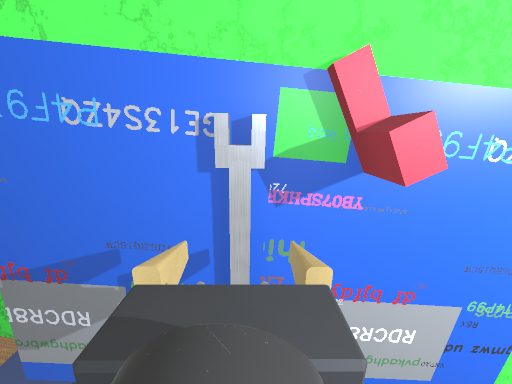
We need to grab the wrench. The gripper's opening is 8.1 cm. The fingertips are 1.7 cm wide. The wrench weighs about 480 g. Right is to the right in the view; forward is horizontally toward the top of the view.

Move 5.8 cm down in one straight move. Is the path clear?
No.

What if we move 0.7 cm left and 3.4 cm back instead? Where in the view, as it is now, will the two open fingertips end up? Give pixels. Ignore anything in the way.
(183, 286) and (280, 286)

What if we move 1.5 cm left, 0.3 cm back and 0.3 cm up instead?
(168, 255) and (271, 255)

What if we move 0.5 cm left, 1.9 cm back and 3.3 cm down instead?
(194, 248) and (278, 249)

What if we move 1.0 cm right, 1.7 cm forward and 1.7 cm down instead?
(204, 220) and (299, 221)
